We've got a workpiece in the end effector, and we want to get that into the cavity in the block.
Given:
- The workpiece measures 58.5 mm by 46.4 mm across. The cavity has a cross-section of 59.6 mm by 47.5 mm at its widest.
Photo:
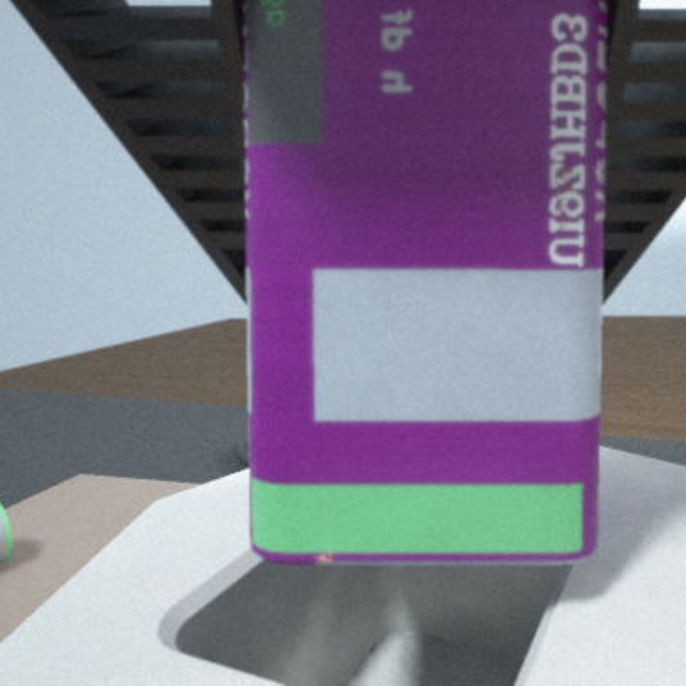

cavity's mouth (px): x=409, y=546
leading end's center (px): x=424, y=476
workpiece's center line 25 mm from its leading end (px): x=424, y=332
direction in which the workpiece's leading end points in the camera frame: [0.00, 1.00, 0.05]
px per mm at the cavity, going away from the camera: 3.2
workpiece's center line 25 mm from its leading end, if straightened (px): x=412, y=332
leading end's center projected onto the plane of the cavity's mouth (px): x=428, y=522
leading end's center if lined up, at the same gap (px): x=405, y=496
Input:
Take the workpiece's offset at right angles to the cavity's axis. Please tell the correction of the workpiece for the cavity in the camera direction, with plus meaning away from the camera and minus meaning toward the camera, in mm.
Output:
-7.4 mm
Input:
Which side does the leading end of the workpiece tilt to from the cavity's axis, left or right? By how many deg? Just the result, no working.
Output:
5° left
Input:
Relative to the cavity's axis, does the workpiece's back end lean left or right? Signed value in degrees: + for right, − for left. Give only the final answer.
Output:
5
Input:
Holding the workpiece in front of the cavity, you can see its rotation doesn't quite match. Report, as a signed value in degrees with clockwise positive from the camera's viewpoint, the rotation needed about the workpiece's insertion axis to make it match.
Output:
+25 degrees
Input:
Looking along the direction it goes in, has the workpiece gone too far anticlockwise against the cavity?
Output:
Yes
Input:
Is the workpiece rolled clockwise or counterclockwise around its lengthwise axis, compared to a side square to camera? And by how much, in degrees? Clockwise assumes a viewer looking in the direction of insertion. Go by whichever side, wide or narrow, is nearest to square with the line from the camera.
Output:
0°
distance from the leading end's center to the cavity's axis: 0.0081 m
